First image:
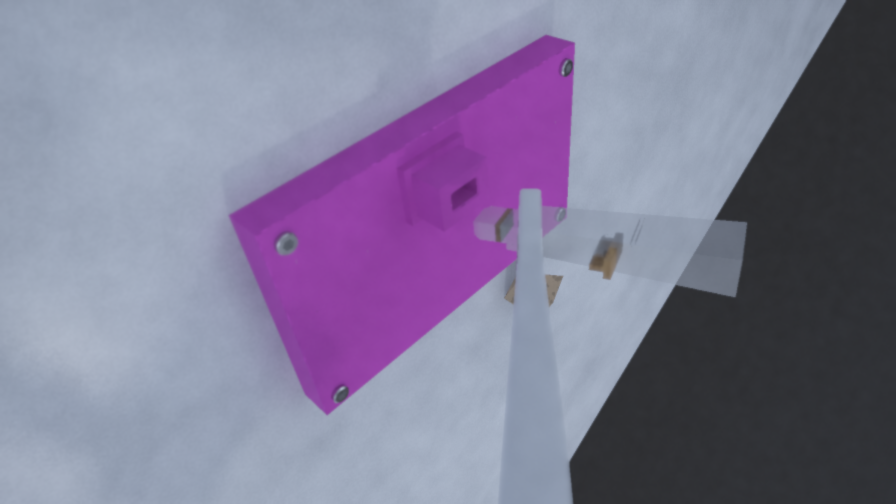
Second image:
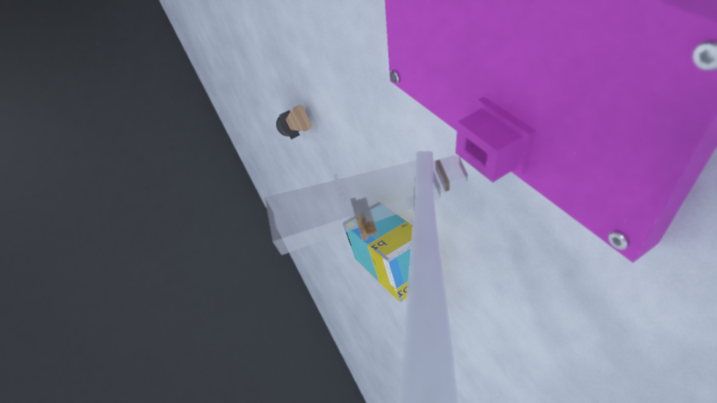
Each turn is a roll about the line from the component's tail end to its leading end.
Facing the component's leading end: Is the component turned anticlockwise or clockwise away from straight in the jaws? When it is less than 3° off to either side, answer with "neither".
anticlockwise

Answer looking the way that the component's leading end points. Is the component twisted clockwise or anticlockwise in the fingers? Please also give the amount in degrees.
clockwise, 11°

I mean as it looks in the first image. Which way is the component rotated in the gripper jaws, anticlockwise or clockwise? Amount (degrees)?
clockwise, 11°

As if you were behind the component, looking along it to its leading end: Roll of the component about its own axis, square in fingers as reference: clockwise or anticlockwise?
clockwise
